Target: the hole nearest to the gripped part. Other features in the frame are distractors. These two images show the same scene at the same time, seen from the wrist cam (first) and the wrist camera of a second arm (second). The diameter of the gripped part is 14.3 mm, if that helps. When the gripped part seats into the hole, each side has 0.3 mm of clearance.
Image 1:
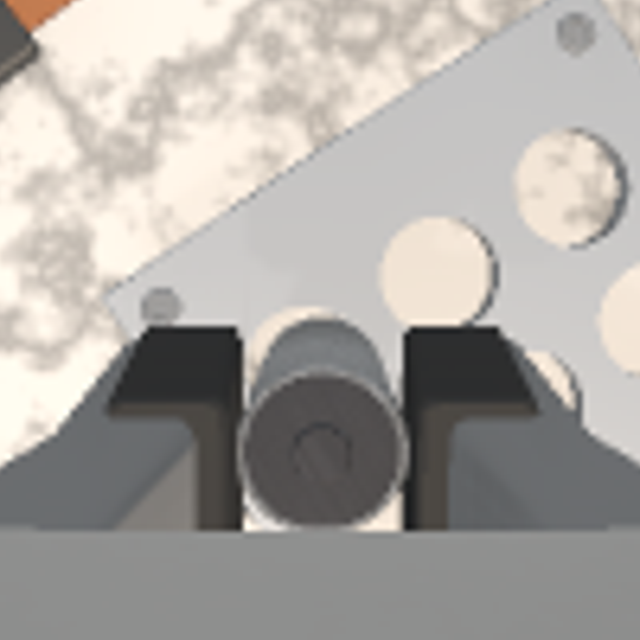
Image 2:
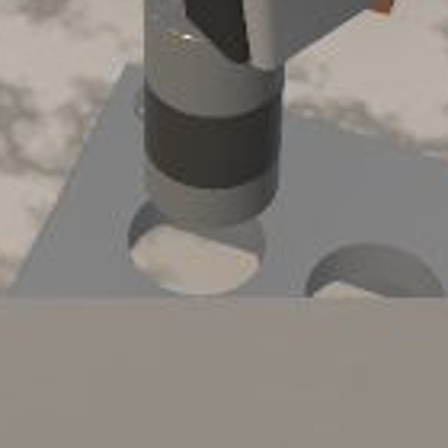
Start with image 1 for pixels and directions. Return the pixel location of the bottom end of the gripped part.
[322, 377]
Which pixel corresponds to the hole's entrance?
[305, 366]
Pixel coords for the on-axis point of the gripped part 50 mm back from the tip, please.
[322, 452]
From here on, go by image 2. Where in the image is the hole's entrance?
[196, 240]
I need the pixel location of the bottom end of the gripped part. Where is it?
[211, 179]
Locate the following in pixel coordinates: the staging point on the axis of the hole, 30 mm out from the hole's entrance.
[213, 59]
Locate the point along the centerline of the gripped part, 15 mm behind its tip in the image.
[213, 81]
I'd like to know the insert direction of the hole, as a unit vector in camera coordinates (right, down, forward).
[0.03, 0.66, 0.75]
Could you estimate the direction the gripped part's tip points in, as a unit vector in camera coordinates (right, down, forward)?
[0.07, 0.70, 0.71]
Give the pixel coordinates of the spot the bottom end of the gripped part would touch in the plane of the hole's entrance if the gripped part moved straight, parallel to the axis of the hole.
[204, 247]
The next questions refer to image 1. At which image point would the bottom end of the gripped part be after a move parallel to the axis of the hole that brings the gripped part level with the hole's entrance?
[315, 365]
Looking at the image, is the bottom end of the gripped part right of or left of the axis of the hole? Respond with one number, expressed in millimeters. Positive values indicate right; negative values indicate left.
1.3
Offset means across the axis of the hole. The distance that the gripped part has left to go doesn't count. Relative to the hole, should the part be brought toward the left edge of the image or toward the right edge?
It should be brought toward the left edge.
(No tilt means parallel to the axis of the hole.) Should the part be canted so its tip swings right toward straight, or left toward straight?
Left
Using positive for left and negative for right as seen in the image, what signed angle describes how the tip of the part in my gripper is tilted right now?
-4°
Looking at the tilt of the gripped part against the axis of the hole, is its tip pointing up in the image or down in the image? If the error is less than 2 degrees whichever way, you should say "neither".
neither
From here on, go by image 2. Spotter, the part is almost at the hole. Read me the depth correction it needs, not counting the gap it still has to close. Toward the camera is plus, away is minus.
-0.9 mm
